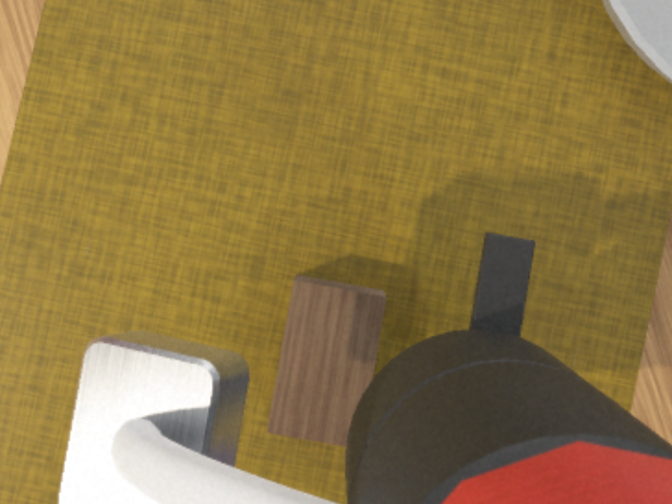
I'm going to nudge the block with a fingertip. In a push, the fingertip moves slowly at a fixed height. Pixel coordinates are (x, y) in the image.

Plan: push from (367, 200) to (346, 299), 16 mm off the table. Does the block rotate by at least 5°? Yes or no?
No
